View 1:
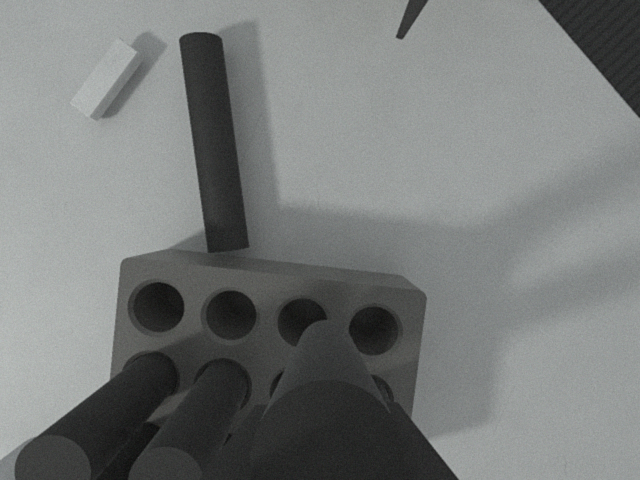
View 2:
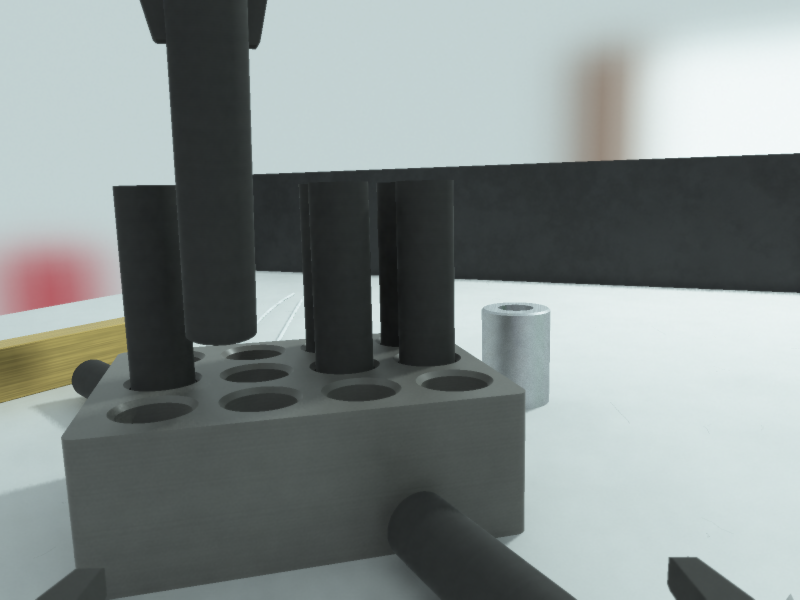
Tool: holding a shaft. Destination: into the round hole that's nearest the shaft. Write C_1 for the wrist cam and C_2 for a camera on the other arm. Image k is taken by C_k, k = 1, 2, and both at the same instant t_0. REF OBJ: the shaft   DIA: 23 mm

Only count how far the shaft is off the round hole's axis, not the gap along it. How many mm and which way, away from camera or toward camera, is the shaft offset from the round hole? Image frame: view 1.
2.9 mm away from the camera.
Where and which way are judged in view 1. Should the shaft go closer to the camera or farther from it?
Closer
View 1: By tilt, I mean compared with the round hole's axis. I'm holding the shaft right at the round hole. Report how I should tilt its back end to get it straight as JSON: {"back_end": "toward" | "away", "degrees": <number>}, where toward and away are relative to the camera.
{"back_end": "away", "degrees": 10}
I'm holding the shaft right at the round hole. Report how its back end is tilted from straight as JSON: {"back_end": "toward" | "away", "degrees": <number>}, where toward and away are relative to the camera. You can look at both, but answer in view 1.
{"back_end": "toward", "degrees": 10}
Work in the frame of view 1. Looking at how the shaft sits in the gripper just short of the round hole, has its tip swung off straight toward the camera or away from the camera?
Its tip has swung 10° away from the camera.
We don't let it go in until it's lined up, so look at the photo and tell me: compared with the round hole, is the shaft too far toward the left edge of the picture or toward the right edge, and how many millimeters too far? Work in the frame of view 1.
Toward the right edge, 11.4 mm
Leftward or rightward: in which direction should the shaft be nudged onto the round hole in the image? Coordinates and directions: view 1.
Leftward
